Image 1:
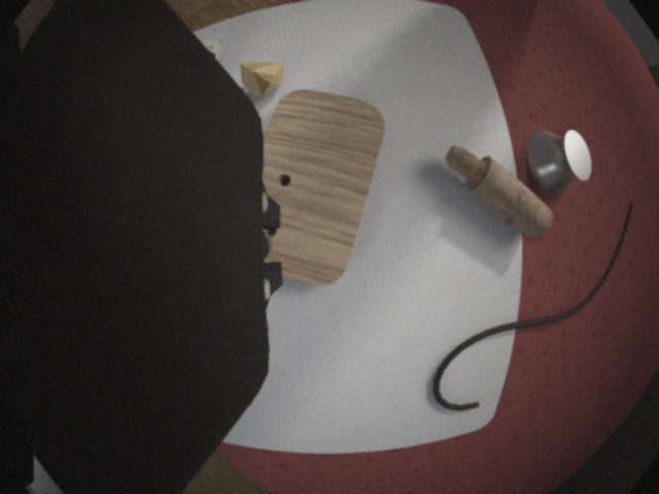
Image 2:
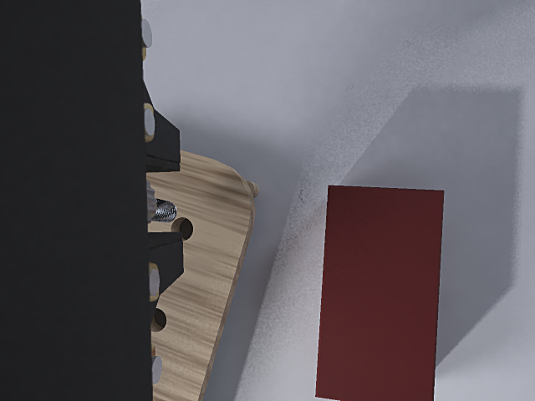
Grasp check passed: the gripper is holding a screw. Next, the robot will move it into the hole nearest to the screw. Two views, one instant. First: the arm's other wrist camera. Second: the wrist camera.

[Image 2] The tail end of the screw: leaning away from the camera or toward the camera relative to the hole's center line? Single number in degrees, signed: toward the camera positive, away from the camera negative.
-5
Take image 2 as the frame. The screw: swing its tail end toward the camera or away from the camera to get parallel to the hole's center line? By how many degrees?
5 degrees toward
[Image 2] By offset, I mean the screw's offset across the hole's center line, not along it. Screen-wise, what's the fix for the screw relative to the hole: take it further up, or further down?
Take it further down on the screen.
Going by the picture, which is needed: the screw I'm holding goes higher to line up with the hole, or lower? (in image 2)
lower
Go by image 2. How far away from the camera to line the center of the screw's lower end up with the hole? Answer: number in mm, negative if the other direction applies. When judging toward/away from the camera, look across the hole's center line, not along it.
0
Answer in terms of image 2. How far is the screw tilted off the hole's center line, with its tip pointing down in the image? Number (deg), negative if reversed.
+4
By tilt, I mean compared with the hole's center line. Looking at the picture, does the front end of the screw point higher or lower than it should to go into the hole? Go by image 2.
lower
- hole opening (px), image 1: [270, 230]
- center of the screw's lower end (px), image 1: [265, 240]
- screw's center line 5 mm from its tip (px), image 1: [263, 241]
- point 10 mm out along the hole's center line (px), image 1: [264, 230]
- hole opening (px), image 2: [182, 229]
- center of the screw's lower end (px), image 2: [167, 212]
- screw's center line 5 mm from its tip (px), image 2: [158, 210]
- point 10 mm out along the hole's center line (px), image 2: [166, 229]
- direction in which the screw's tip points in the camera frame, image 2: [0.29, 0.12, 0.95]
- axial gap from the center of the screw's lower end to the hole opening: 9 mm
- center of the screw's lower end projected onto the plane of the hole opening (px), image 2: [181, 213]
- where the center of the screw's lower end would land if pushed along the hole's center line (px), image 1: [271, 239]
